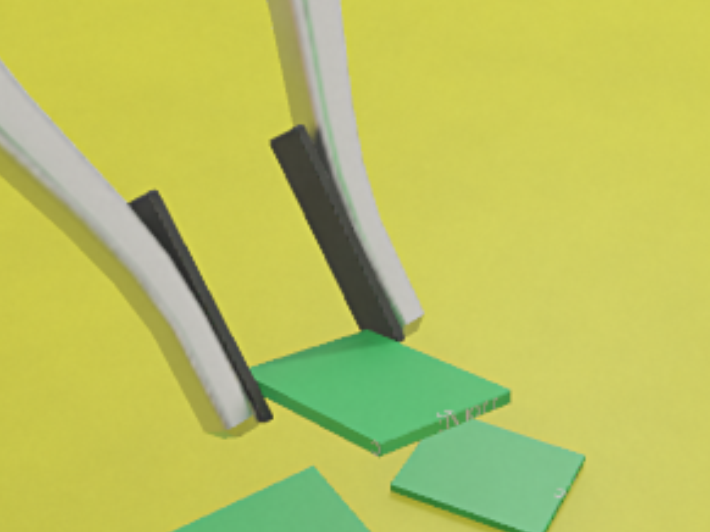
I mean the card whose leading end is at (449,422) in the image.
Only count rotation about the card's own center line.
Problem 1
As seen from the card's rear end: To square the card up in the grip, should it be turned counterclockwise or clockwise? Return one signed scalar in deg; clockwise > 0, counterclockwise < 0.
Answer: 12

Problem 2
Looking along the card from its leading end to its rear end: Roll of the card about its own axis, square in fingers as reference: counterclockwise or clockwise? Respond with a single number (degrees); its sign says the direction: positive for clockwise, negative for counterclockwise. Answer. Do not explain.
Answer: 12

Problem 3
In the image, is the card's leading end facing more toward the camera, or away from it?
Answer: Toward
